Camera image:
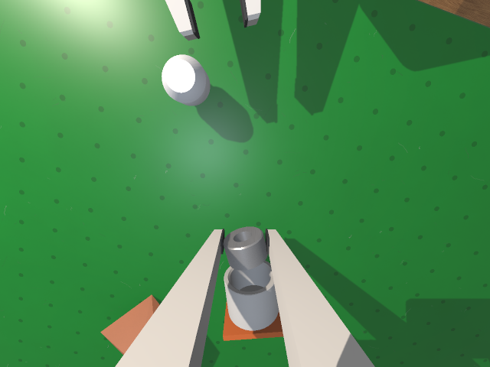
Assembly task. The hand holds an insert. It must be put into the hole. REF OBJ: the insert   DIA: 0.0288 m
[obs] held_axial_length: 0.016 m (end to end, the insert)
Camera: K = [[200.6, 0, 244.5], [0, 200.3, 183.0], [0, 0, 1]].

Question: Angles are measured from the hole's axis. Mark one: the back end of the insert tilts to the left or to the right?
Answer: left
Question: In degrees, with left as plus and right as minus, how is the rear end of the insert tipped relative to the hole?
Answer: +9°
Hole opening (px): [250, 274]
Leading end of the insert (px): [248, 256]
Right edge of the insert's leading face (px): [267, 251]
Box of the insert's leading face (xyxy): [228, 244, 267, 270]
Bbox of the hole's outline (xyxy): [229, 261, 271, 290]
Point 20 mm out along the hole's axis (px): [247, 249]
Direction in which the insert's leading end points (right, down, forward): [0.24, 0.94, 0.24]
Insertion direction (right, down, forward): [0.09, 0.96, 0.26]
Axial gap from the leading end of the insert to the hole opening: 13 mm
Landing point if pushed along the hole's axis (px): [249, 271]
